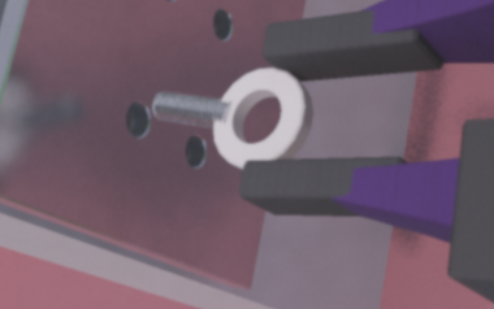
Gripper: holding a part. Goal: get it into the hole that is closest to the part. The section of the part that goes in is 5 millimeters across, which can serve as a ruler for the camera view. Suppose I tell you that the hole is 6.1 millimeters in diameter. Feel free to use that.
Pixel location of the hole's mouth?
(138, 119)

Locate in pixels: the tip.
(162, 105)

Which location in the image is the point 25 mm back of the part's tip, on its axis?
(286, 123)

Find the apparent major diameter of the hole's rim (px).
34 px

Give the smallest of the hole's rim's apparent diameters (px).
23 px

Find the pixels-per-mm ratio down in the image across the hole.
5.6

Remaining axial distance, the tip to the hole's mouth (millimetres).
10.1 mm

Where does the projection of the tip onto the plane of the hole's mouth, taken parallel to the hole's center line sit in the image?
(117, 107)

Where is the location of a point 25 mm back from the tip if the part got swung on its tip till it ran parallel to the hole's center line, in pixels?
(292, 101)

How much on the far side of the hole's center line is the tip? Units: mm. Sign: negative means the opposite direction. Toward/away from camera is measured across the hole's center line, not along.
-5.5

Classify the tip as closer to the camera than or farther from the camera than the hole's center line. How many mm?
closer, 5.5 mm

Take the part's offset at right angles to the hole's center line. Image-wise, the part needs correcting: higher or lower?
Lower

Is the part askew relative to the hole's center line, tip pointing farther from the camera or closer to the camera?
farther

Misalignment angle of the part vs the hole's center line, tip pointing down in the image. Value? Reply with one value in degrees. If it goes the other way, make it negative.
-7

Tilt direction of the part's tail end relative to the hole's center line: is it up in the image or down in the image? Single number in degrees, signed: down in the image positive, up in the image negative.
7
